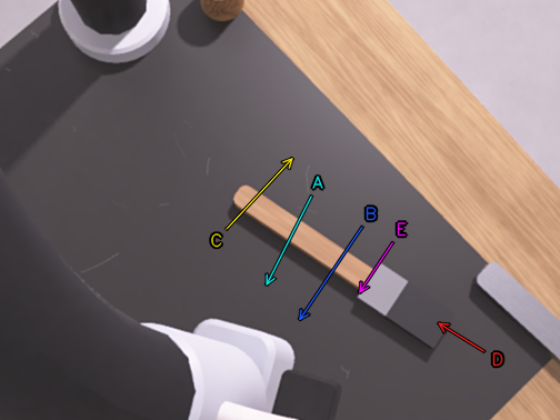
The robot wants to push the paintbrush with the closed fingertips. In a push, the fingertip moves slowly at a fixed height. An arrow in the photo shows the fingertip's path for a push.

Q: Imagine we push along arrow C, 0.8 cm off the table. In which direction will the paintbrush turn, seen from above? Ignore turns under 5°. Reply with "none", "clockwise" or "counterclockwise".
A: clockwise
